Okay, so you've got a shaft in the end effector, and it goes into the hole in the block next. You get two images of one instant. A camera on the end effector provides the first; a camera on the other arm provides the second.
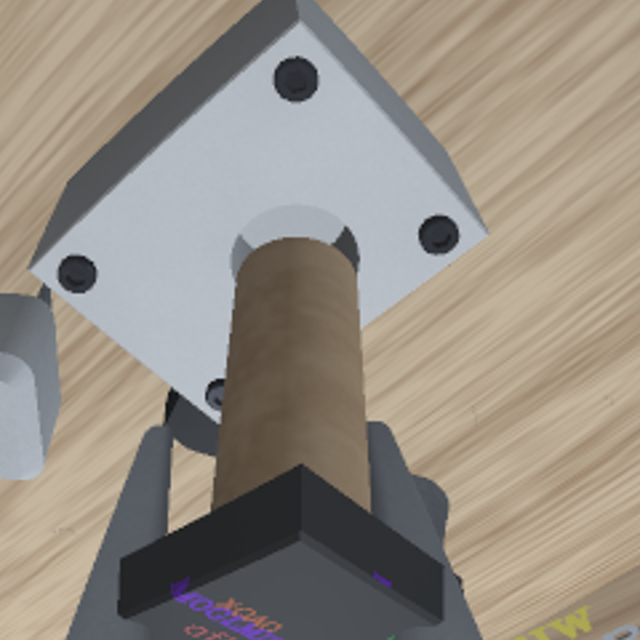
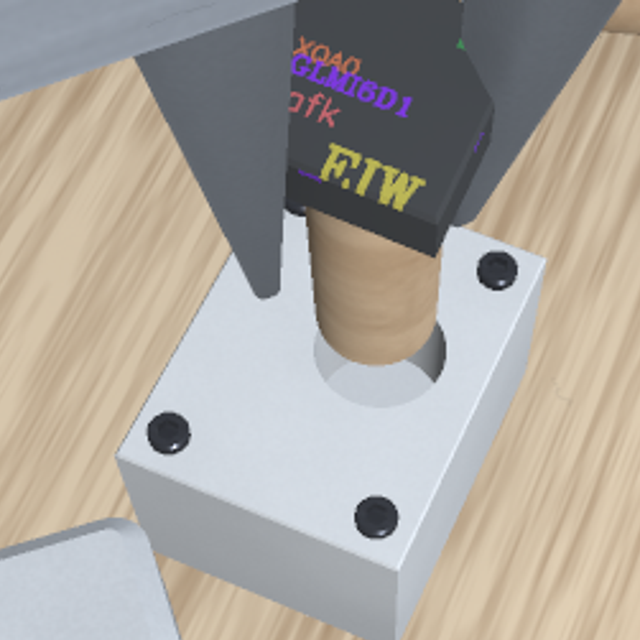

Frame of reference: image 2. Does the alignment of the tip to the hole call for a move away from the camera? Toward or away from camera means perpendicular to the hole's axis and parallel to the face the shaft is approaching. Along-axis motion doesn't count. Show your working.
Image 2: tip at (376, 309), hole at (380, 349)
Image 1: tip at (296, 286), hole at (295, 262)
Let g be the gap along the axis, d the offset away from image 2's camera, and s the offset to the right in image 2
s ≈ -0.6 mm
In image 2 it looks 5.2 mm out along the axis: 0.52 g + 0.85 d = 5.2
In image 1 it looks 3.2 mm out along the axis: 0.5 g - 0.76 d + 0.42 s = 3.2
Solving: g = 8.4 mm, d = 1.0 mm
Answer: No
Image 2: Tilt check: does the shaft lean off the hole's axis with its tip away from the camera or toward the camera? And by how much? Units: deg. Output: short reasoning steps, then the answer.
If it were straight, the shaft would be seen about 33° from end-on
It's seen about 26° from end-on
Its rear end leans 33 - 26 = 7° toward the camera, so its tip points away from the camera
Answer: Away, 7 degrees
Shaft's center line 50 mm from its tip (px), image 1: (288, 629)
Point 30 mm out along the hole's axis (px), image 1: (305, 397)
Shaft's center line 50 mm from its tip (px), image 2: (374, 83)
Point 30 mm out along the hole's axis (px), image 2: (381, 214)
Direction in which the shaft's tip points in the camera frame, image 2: [-0.02, 0.24, 0.97]
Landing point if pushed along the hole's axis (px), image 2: (376, 343)
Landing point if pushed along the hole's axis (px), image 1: (294, 255)
